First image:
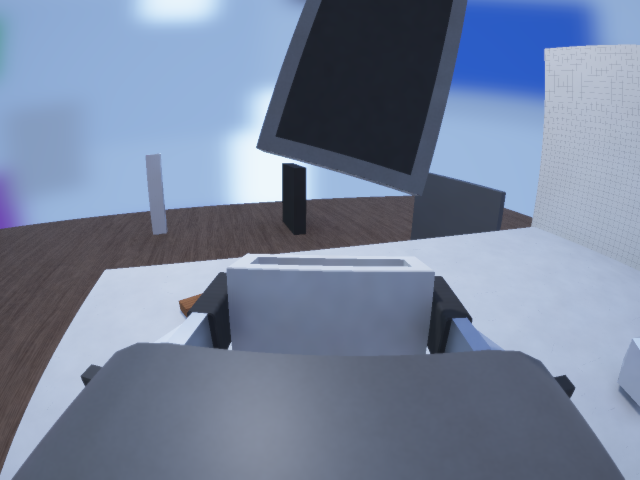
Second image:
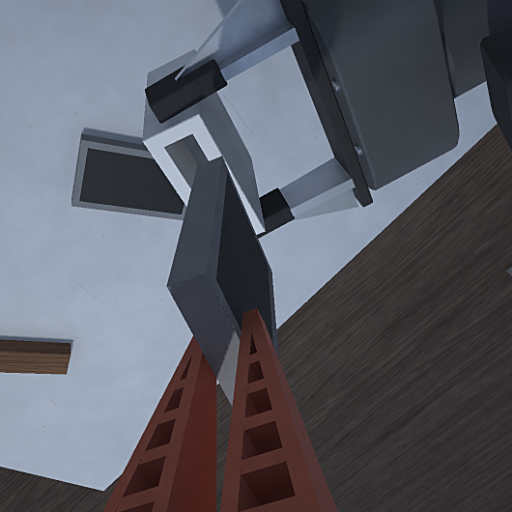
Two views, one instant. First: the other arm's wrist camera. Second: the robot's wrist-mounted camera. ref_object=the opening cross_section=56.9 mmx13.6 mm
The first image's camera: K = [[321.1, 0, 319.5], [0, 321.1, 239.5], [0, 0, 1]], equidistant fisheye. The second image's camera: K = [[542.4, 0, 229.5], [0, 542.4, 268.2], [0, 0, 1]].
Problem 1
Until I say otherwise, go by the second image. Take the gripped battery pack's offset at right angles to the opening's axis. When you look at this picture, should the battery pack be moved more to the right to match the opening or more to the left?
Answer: left
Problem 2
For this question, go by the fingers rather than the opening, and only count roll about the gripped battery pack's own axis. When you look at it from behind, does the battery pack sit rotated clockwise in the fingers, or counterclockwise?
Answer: clockwise
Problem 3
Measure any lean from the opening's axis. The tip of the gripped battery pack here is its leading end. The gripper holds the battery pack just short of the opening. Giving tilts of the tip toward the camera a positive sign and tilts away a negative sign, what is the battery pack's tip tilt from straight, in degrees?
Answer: -15°
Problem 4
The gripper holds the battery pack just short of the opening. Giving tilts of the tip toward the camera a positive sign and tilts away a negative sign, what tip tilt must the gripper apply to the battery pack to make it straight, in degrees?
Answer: +15°
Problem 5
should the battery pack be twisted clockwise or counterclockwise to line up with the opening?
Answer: counterclockwise
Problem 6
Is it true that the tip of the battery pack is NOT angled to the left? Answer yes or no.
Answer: yes
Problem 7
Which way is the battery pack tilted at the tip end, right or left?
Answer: Right
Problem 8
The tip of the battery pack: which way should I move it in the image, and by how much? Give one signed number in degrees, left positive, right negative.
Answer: 5°
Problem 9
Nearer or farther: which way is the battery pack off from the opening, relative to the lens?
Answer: Nearer
